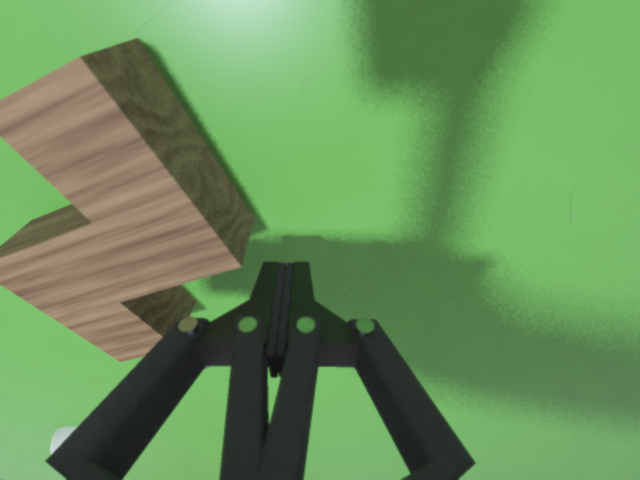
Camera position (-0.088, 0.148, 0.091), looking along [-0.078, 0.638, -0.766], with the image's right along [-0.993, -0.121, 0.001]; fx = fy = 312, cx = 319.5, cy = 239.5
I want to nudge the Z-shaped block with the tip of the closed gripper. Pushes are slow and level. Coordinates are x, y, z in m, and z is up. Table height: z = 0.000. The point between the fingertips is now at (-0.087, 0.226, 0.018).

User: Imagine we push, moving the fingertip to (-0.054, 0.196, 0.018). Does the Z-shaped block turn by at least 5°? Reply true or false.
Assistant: true

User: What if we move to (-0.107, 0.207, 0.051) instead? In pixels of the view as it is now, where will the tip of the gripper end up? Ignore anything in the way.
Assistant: (370, 330)

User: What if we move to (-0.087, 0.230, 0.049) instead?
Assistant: (277, 368)

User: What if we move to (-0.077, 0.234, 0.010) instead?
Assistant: (262, 271)

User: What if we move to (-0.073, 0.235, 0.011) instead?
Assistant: (251, 275)

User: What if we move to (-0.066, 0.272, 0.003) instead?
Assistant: (239, 314)
